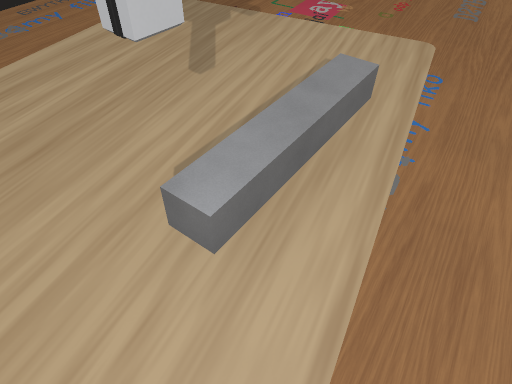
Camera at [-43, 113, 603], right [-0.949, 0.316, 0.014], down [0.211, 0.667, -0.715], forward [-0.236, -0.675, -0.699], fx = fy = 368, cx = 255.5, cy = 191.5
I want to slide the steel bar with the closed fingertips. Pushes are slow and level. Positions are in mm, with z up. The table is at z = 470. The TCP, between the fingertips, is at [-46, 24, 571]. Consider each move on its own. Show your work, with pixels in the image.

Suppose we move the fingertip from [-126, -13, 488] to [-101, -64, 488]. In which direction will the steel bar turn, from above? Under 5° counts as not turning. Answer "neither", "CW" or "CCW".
Center of mass: [291, 131]
Path: [331, 154] to [252, 109]
Looking along the push, its line passes 7 mm left of the center of mass.
Pushing on the left turns it clockwise.
Answer: CW

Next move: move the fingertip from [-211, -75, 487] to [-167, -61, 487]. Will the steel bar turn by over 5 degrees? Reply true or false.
Center of mass: [291, 131]
Path: [401, 76] to [354, 96]
Looking along the push, its line passes 1 mm right of the center of mass.
That leaves almost no lever to turn it.
Answer: false

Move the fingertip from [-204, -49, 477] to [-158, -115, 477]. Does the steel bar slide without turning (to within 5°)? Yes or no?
Center of mass: [291, 131]
Path: [412, 111] to [304, 75]
Looking along the push, its line passes 73 mm right of the center of mass.
Pushing on the right turns it counterclockwise.
Answer: No

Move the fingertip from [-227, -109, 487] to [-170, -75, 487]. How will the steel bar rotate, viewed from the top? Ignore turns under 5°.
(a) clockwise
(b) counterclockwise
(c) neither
Center of mass: [291, 131]
Path: [394, 52] to [348, 84]
The line of the push goes through the center of mass.
That leaves almost no lever to turn it.
Answer: c

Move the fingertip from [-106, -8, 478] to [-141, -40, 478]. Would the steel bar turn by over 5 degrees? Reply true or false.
Center of mass: [291, 131]
Path: [295, 183] to [330, 134]
Looking along the push, its line passes 19 mm right of the center of mass.
The fingertip meets that side 83° from head-on, so it slides along it, and the force ends up near the center of mass.
Answer: false
